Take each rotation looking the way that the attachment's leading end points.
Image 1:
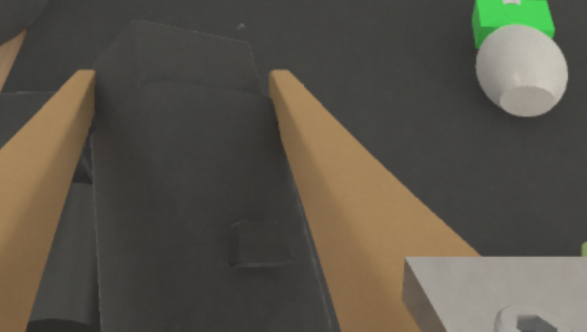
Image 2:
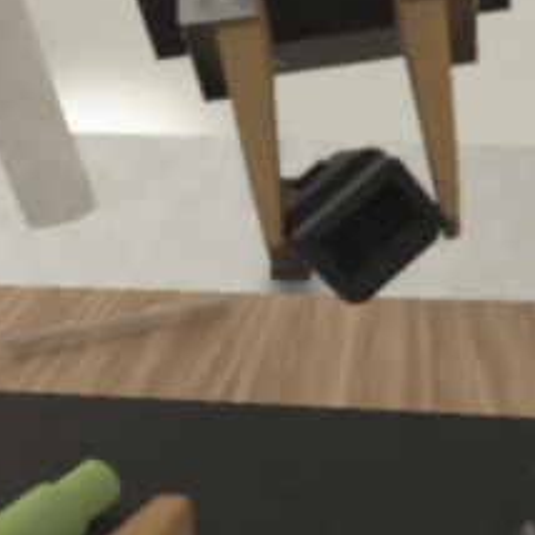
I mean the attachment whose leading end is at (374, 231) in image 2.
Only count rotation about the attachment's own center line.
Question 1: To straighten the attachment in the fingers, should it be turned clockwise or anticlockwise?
Anticlockwise
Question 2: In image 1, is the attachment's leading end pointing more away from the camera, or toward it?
Away
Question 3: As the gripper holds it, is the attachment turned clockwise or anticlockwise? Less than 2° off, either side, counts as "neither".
Clockwise
